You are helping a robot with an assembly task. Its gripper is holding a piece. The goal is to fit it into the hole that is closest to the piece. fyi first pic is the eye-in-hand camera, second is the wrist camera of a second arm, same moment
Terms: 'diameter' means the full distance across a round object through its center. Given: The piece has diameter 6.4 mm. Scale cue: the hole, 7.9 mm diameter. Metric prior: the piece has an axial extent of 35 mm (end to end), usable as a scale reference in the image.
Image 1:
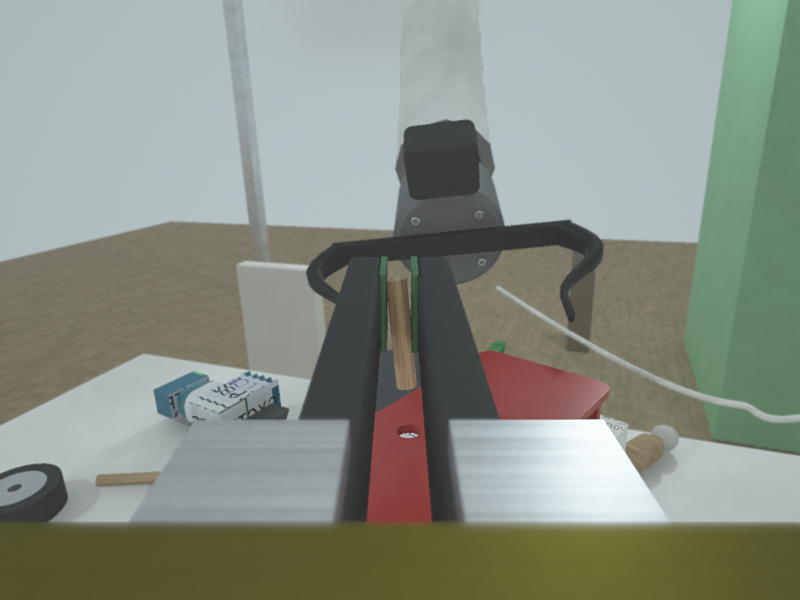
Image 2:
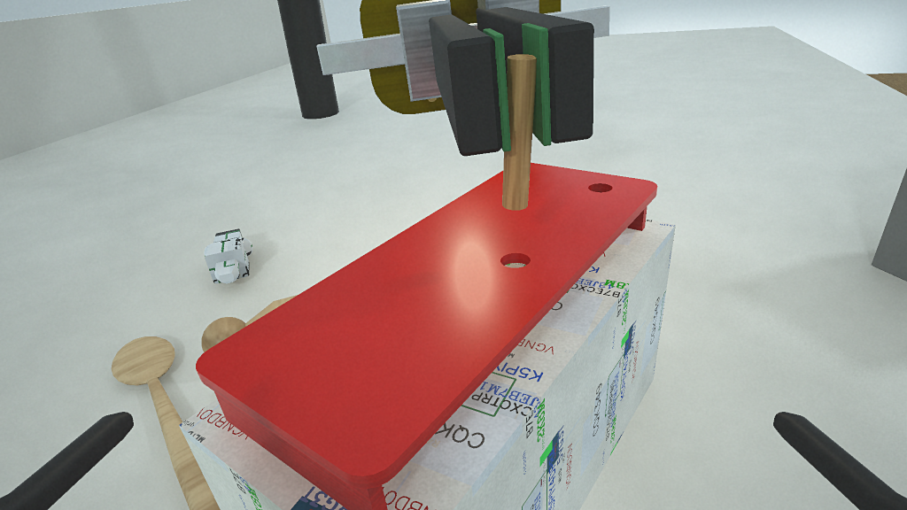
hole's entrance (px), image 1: [408, 431]
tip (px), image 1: [406, 385]
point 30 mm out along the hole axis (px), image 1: [406, 345]
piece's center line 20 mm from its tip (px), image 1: [400, 325]
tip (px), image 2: [514, 204]
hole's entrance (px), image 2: [515, 260]
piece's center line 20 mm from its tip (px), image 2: [518, 125]
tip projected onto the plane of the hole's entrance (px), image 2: [516, 260]
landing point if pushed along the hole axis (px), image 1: [408, 430]
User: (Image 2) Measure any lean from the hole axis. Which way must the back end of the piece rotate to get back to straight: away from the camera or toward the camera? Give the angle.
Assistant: Away from the camera, 2.1°
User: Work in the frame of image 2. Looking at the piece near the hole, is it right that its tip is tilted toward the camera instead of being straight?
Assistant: No
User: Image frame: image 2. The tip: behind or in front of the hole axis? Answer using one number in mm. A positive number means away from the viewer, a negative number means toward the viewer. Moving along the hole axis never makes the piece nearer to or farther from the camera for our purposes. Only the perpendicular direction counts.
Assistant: 0
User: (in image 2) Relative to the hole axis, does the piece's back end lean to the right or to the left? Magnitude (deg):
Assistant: right, 4.0 degrees
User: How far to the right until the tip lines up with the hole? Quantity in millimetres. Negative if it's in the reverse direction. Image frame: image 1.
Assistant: 0
